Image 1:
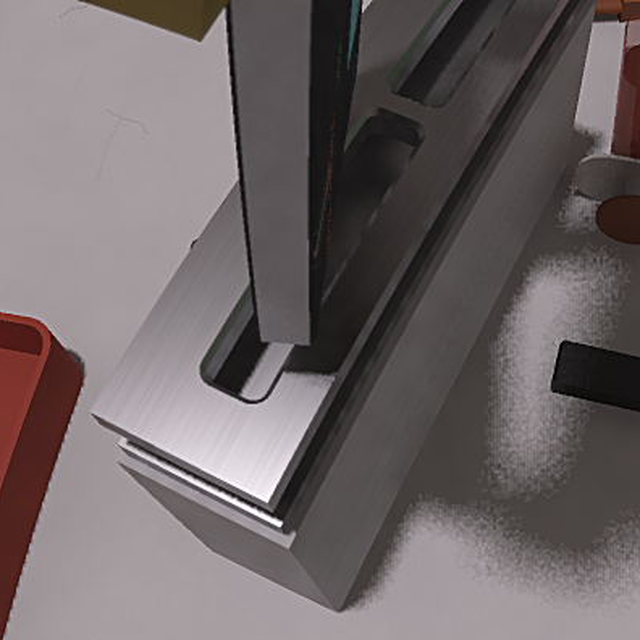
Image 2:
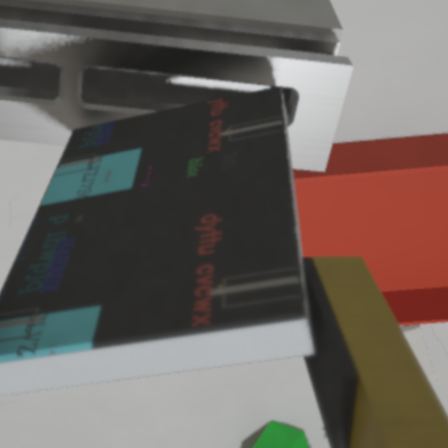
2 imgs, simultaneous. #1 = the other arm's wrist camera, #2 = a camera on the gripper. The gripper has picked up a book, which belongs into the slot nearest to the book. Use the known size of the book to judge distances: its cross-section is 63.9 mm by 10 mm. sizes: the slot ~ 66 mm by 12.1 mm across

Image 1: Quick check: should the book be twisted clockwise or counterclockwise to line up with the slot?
clockwise
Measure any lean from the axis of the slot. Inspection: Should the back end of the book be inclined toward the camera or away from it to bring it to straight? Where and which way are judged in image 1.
The back end should be inclined 4.3° toward the camera.
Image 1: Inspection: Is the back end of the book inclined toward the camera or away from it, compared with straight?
The back end is inclined 4.3° away from the camera.
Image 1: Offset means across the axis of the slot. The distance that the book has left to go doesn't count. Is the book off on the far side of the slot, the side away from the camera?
Yes
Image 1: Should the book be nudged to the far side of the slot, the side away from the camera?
No
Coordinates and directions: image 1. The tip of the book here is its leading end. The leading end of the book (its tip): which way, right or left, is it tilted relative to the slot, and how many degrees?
Left, 4.0°
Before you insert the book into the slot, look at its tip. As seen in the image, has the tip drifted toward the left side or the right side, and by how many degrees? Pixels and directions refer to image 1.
The left side, 4.0 degrees
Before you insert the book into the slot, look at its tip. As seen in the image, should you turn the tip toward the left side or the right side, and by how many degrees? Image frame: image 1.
The right side, 4.0 degrees
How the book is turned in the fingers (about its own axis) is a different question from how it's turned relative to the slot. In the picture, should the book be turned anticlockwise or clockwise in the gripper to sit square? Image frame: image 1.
clockwise
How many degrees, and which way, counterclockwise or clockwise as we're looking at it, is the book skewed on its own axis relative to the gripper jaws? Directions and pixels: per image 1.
15.2 degrees counterclockwise
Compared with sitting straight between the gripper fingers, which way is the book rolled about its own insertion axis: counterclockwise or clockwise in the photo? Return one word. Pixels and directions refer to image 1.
counterclockwise
